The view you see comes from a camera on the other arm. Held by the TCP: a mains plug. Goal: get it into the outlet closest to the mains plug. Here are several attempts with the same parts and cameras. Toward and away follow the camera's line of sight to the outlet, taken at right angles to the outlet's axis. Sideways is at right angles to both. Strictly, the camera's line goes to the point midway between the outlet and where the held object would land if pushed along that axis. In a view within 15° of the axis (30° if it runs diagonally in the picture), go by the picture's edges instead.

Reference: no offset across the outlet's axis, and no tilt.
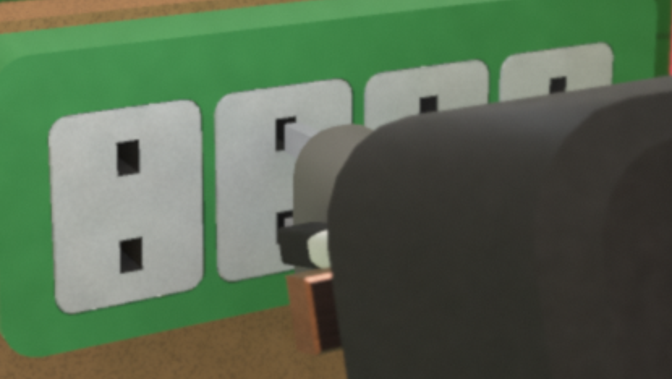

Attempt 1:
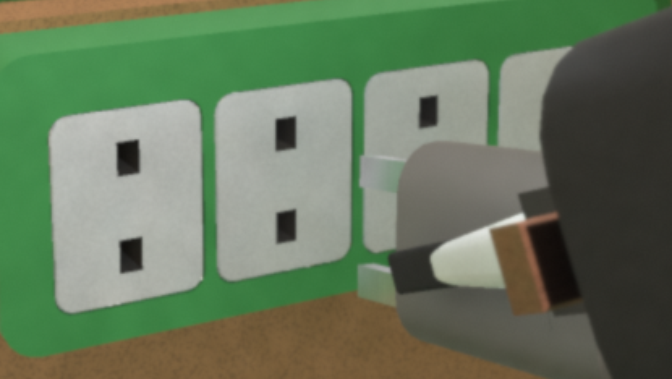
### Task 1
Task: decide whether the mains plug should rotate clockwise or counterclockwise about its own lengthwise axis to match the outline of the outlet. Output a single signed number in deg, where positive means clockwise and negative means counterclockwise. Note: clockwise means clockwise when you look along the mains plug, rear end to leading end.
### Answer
-8.3
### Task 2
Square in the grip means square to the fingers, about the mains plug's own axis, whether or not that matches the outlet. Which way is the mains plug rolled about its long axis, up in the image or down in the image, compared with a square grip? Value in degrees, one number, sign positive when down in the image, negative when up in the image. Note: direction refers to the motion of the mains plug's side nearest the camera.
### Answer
-7.7
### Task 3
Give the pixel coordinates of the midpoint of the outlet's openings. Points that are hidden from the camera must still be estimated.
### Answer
[286, 180]

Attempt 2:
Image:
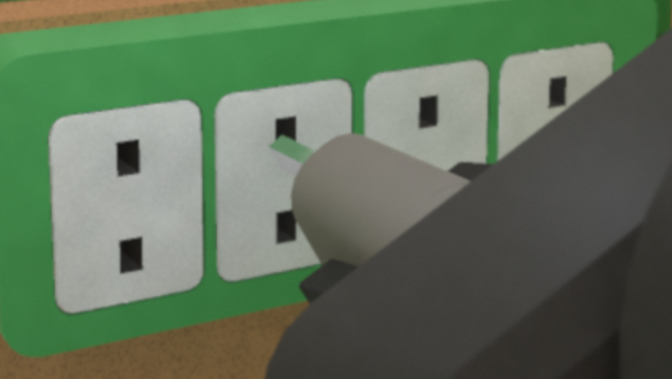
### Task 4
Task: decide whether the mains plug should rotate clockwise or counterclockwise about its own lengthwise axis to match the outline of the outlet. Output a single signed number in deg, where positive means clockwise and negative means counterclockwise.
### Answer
30.3
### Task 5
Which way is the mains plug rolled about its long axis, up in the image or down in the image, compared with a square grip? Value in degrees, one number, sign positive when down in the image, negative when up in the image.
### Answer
2.2
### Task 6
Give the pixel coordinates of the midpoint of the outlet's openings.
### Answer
[286, 180]

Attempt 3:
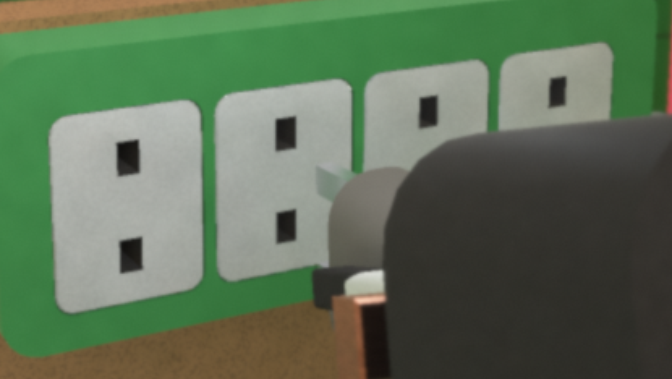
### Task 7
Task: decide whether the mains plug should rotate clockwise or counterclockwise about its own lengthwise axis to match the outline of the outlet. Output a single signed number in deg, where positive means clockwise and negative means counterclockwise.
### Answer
1.6
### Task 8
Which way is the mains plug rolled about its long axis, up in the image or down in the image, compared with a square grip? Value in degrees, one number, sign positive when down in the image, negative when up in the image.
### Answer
7.1
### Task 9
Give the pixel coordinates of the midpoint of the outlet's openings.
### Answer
[286, 180]

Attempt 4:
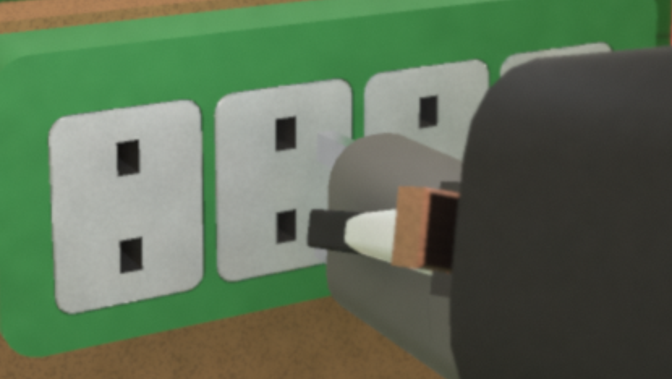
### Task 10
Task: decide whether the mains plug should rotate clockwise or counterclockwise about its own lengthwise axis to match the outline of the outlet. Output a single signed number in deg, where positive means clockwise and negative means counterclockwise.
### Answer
-0.9
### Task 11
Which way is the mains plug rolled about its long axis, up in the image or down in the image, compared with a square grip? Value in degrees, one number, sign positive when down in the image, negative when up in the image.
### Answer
16.7
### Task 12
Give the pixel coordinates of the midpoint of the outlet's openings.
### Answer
[286, 180]

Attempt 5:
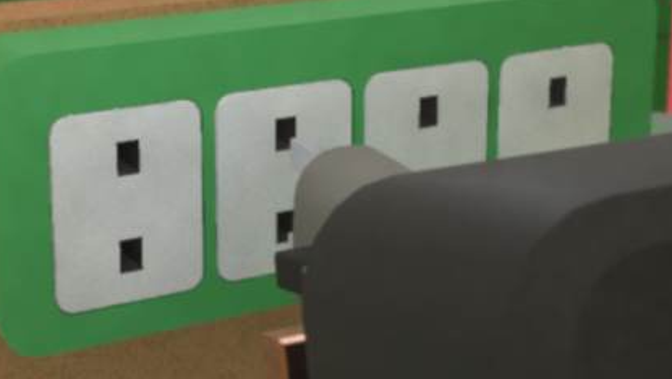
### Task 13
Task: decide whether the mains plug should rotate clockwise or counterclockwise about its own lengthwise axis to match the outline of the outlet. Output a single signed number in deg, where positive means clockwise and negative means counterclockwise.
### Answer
0.0
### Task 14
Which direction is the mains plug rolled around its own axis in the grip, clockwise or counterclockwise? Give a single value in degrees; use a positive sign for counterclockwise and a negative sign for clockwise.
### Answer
0.0
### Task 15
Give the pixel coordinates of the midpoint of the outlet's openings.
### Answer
[286, 180]
